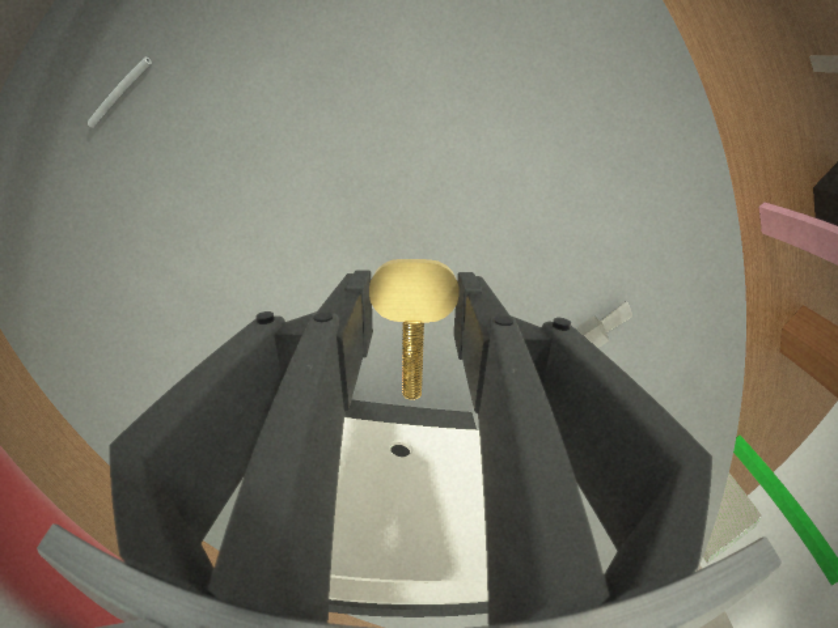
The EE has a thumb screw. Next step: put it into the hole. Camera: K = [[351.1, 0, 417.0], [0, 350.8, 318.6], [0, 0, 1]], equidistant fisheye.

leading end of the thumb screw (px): (411, 394)
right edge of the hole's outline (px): (410, 450)
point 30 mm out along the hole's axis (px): (412, 394)
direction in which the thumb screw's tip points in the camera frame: [-0.02, 0.91, 0.41]
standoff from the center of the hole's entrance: 25.9 mm
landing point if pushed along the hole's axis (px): (402, 439)
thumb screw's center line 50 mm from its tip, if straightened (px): (437, 275)
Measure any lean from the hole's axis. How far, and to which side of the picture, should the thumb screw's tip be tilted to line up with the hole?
9° to the left
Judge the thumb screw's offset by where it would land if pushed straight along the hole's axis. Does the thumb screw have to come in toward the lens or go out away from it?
in
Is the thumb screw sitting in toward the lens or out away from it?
out
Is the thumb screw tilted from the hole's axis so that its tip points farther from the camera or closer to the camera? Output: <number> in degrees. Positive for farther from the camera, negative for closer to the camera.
+1
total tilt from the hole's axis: 9°
